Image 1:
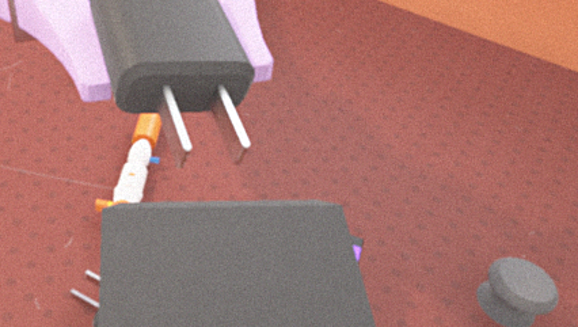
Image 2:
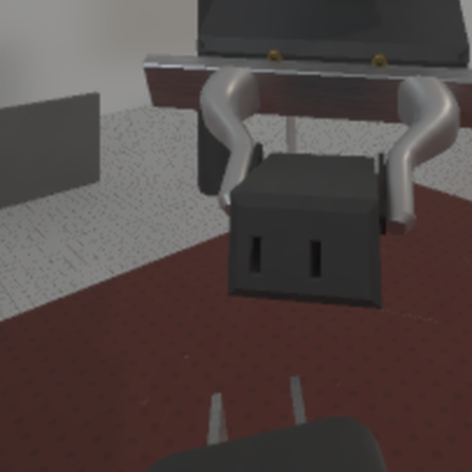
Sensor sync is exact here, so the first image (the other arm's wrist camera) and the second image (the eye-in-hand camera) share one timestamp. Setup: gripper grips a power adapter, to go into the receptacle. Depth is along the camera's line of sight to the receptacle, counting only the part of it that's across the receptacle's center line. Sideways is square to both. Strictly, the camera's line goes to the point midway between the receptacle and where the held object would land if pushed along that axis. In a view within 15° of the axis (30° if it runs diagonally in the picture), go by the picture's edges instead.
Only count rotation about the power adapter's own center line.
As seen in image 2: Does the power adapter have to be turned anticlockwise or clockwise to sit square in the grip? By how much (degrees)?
Clockwise, 10°
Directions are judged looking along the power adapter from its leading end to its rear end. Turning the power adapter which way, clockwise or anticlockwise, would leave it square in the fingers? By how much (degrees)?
Anticlockwise, 10°
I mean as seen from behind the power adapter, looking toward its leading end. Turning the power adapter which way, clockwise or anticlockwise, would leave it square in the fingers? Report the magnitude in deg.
Clockwise, 10°
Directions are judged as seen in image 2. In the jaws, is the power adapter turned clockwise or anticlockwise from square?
Anticlockwise
